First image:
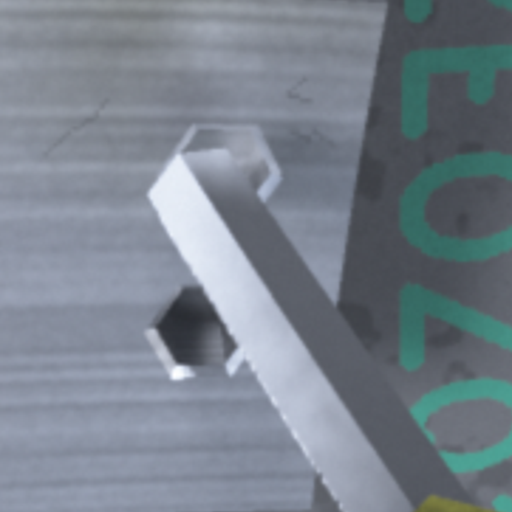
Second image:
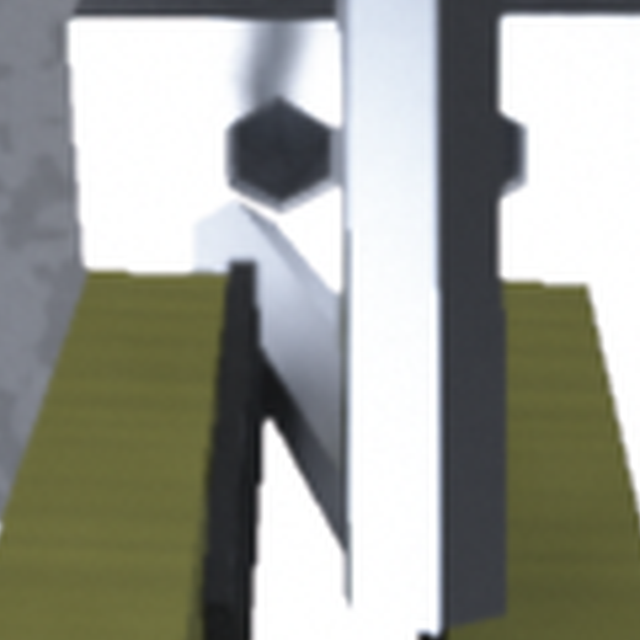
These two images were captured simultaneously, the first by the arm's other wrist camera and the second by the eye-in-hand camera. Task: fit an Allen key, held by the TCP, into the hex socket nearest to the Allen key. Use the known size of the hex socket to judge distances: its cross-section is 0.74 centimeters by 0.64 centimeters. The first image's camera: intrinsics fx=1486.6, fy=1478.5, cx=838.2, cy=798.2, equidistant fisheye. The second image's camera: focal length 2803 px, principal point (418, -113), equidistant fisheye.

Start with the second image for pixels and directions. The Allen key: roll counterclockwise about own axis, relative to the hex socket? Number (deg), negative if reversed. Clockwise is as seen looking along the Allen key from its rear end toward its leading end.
-2
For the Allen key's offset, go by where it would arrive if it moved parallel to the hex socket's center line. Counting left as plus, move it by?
-2.2 mm
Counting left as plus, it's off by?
2.2 mm
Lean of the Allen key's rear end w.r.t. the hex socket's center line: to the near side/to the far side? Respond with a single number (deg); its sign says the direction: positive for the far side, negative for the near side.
-20
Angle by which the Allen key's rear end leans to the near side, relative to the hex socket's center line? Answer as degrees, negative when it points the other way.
20
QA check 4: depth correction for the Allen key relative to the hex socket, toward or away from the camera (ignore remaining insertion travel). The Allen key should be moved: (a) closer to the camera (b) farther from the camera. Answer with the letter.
a
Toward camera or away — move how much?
2.8 mm toward the camera.
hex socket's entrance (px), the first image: (219, 176)
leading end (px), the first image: (193, 184)
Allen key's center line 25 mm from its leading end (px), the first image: (357, 435)
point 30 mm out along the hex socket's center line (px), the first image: (253, 397)
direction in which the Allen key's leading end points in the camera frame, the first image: [-0.59, -0.76, 0.27]
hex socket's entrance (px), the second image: (281, 157)
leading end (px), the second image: (232, 245)
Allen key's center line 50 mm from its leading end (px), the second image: (336, 397)
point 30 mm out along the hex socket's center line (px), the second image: (249, 389)
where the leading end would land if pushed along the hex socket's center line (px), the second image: (241, 191)
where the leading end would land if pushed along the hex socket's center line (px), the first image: (188, 140)
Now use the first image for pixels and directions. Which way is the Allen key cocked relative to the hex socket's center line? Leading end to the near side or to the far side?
near side
